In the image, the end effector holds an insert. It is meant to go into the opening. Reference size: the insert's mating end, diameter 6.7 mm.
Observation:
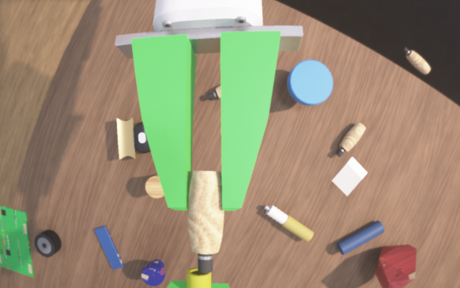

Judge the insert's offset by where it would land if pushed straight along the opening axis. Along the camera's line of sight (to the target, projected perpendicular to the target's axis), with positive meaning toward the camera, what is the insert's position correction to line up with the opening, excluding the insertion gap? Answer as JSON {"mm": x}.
{"mm": -1.9}
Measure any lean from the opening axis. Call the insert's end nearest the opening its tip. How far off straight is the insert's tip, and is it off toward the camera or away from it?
3.9°, toward the camera
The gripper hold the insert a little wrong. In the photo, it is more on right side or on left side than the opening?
Right side
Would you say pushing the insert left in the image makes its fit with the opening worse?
No
